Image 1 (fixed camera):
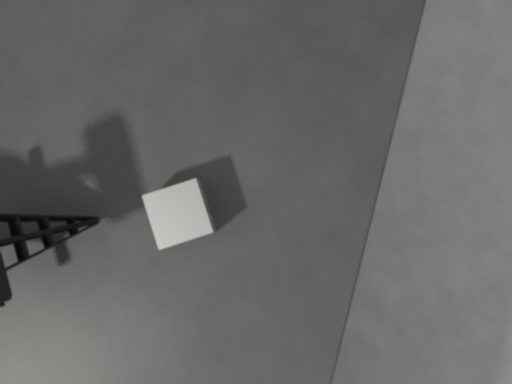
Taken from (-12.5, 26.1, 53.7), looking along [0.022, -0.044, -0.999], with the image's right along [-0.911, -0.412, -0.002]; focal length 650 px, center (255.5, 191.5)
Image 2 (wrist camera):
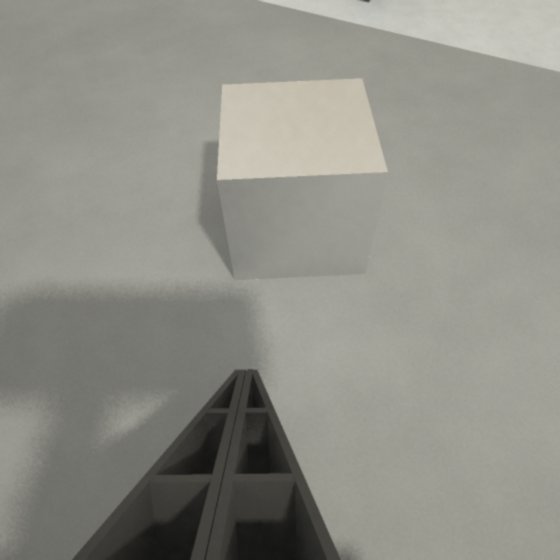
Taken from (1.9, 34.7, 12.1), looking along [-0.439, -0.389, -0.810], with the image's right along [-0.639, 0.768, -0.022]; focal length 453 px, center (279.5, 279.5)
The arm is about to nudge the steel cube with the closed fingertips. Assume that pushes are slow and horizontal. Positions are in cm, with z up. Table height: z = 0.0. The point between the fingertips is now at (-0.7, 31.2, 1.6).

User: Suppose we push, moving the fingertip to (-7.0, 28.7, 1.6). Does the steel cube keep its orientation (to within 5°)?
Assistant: No.

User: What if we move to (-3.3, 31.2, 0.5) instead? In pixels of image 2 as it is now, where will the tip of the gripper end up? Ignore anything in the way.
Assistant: (310, 339)

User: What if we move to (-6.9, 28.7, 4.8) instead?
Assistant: (326, 117)

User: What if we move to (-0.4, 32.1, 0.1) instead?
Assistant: (270, 444)

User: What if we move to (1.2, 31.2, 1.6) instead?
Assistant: (190, 452)

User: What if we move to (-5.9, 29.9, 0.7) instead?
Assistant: (329, 257)

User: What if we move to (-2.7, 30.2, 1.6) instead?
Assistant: (270, 313)
